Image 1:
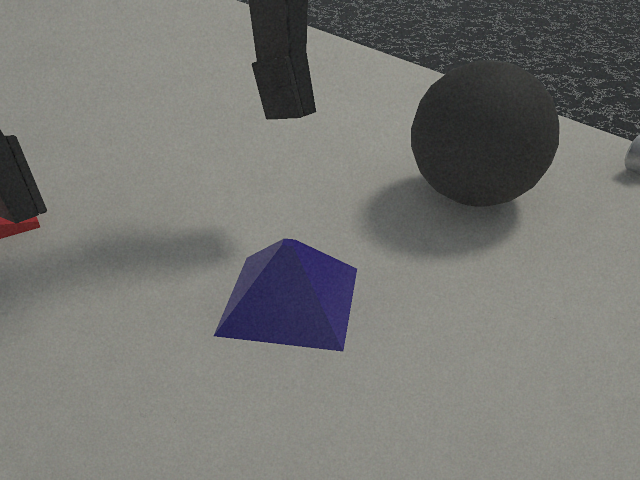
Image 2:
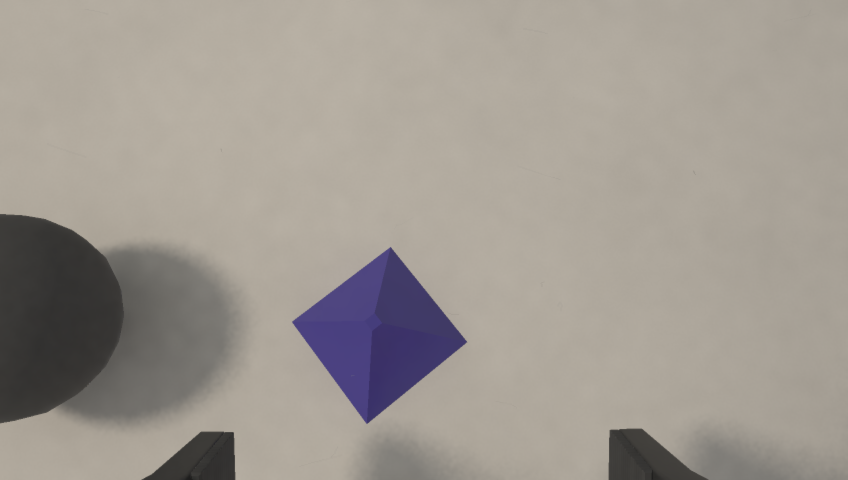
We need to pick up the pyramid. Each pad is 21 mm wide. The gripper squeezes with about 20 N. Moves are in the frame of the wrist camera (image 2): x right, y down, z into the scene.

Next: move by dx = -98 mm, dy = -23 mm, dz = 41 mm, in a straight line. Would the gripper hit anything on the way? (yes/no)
yes
